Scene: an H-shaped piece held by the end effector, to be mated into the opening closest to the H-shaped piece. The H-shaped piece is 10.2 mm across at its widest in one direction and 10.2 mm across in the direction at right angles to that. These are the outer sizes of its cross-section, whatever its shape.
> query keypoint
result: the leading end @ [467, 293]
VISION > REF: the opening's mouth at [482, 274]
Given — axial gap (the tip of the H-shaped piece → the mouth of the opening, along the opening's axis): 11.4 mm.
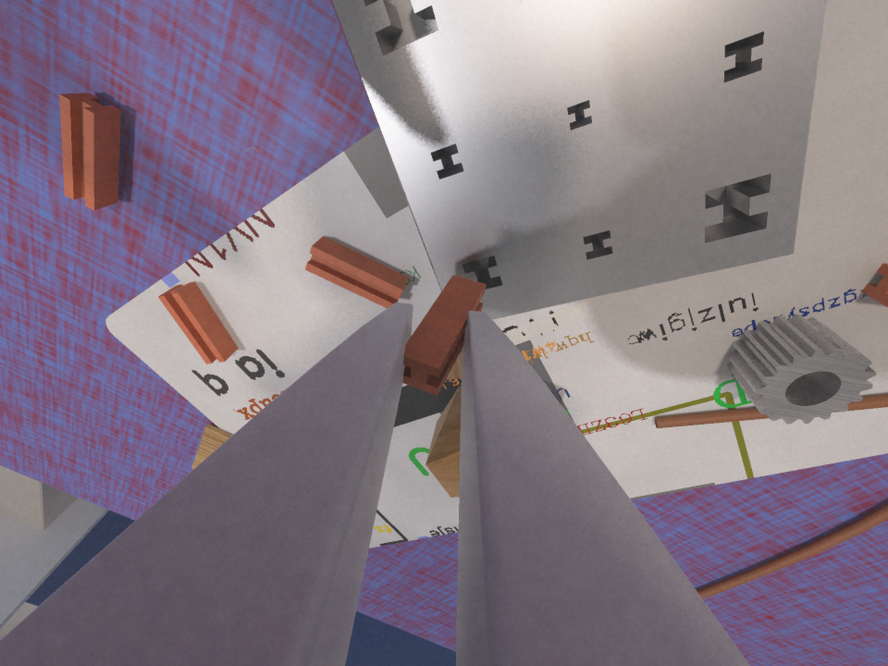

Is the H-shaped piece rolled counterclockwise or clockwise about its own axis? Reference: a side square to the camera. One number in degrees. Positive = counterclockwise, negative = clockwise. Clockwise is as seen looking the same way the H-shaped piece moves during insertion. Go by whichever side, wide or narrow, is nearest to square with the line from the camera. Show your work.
Across its leading end, its midline runs from [451, 288] to [483, 297]
Square to the camera, that would run from [453, 284] to [482, 301]
So it's rolled about 19° counterclockwise
So: 19
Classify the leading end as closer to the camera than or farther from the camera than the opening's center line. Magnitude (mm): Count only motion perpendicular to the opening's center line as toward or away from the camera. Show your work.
Leading end at [467, 293], opening at [482, 274]
Gap along the axis ≈ 11.4 mm
Pushed straight in, it lands at [470, 276]
Its miss has a component of 3.6 px farther from the camera
Scale that way ≈ 2.84 px/mm
Offset = 3.6 / 2.84 = 1.3 mm
So: Farther, 1.3 mm
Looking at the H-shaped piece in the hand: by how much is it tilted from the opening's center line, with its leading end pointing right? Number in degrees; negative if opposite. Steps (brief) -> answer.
Leading end at [467, 293]
30 mm back along its center line: [426, 362]
If it were straight, that would be at [456, 352]
The difference has a component of 29.5 px left
At about 4.15 px/mm, that's 29.5 / 4.15 = 7.1 mm
Its tail end leans asin(7.1 / 30) = 14° that way, so its leading end points right
So: 14
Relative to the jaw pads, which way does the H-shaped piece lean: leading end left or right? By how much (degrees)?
Right, 18°
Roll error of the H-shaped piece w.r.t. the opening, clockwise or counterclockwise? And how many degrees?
Clockwise, 25°
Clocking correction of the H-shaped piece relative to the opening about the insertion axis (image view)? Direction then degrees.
CCW 25 deg
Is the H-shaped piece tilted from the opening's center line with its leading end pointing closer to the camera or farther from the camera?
Closer
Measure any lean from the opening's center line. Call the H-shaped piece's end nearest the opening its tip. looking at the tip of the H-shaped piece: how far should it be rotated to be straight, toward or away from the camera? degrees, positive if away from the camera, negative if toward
+11°
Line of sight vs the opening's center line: 25°
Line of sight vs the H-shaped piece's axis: 41°
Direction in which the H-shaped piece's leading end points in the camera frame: [0.38, -0.64, 0.67]
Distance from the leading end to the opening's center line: 3.9 mm
